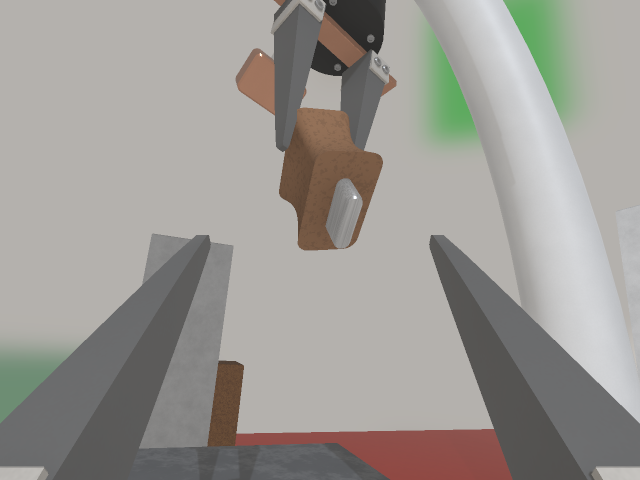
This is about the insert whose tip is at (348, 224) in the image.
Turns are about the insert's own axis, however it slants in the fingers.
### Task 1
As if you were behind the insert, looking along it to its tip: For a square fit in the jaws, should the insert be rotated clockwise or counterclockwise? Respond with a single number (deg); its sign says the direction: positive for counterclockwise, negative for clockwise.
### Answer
29
